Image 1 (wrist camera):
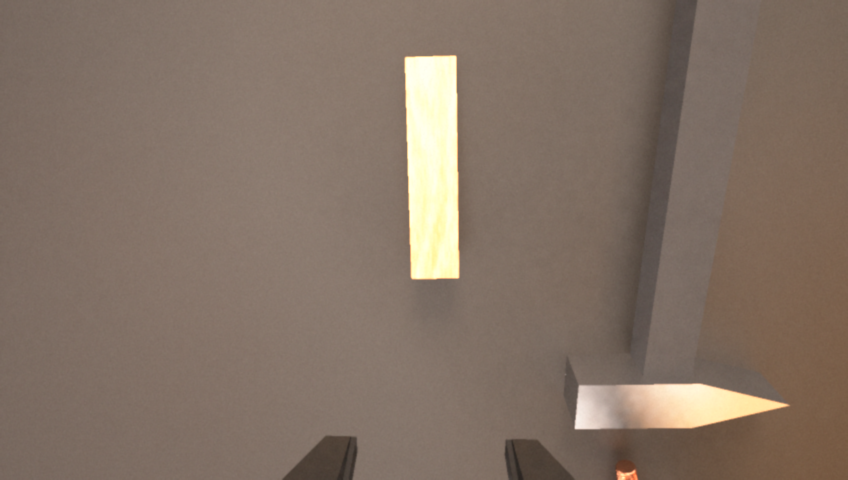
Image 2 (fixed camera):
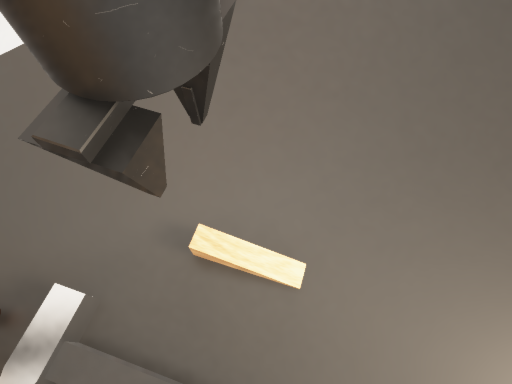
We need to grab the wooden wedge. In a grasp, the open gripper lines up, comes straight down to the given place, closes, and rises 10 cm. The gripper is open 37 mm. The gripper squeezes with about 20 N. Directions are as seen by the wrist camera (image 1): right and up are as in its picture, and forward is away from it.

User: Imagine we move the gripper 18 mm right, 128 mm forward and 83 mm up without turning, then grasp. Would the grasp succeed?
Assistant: No

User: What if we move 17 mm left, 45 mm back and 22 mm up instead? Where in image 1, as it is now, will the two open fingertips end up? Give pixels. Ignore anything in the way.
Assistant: (225, 410) and (443, 414)

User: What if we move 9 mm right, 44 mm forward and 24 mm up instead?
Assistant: (399, 321) and (511, 322)

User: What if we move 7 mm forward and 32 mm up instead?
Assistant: (360, 310) and (500, 312)
